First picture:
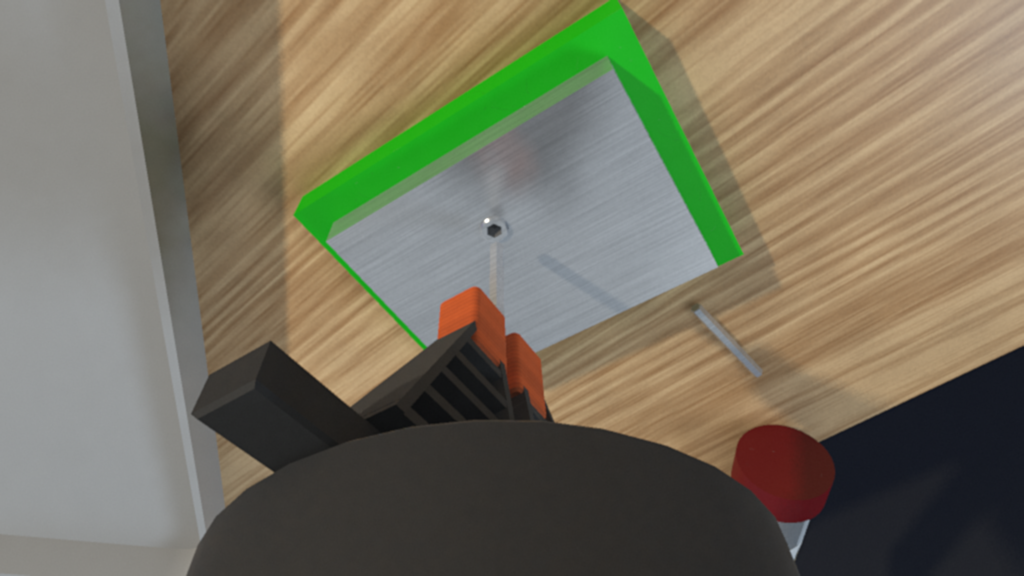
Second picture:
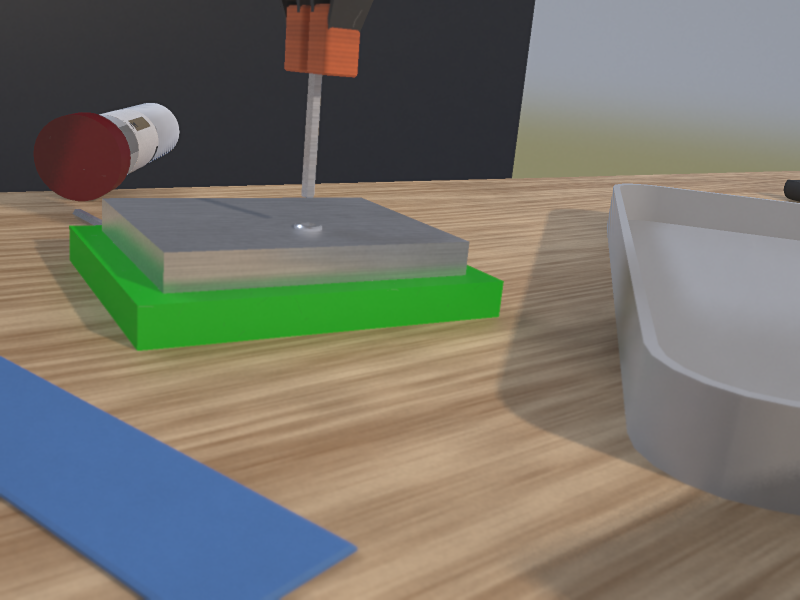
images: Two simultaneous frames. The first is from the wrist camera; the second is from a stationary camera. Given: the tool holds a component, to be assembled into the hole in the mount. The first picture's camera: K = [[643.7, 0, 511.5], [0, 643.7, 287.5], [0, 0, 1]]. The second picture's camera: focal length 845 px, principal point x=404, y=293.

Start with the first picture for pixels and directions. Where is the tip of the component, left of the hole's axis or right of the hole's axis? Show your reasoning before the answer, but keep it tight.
Leading end at x=497, y=247, hole at x=494, y=230
Gap along the axis ≈ 6.8 mm
Pushed straight in, it lands at x=497, y=231
Its miss has a component of 2.9 px right
Scale that way ≈ 4.31 px/mm
Offset = 2.9 / 4.31 = 0.7 mm
=> Right
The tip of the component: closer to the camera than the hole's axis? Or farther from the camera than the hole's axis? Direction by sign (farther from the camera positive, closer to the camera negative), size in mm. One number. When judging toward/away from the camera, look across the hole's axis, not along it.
0.1
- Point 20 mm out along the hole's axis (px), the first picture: x=493, y=281
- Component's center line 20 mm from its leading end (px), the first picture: x=496, y=302
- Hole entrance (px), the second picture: x=308, y=224
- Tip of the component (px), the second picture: x=307, y=196
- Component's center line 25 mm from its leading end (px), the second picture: x=314, y=90
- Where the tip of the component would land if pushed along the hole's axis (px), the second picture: x=305, y=223
